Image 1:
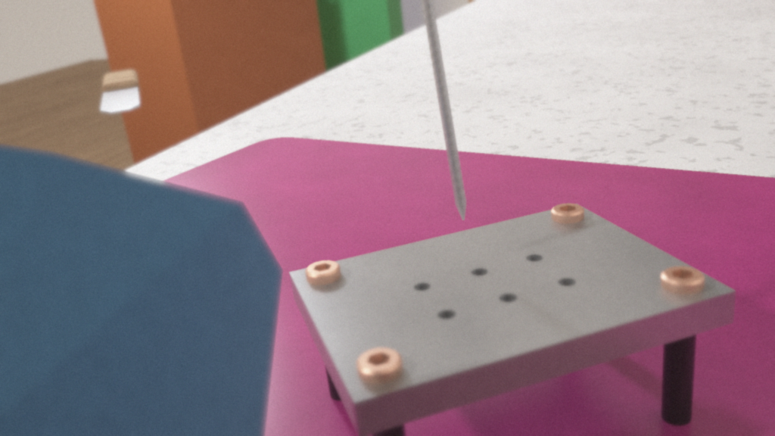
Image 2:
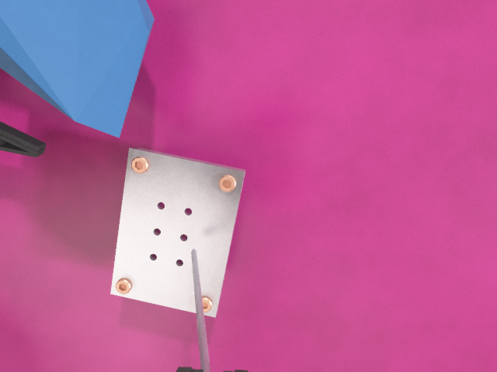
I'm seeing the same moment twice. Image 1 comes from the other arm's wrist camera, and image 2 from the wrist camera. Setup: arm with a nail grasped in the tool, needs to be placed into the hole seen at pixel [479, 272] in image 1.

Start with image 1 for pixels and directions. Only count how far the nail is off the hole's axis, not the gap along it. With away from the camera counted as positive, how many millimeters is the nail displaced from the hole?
5 mm
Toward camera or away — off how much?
5 mm away from the camera.
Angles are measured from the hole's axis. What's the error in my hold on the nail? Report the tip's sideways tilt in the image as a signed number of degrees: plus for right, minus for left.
5°
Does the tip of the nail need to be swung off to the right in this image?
No.
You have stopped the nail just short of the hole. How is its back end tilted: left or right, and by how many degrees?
Left, 5°
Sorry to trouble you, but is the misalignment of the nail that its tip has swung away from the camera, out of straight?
No
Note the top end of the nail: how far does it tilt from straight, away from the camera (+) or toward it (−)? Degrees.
15°
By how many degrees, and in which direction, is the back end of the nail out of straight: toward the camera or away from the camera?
15°, away from the camera
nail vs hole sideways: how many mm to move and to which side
2 mm, right
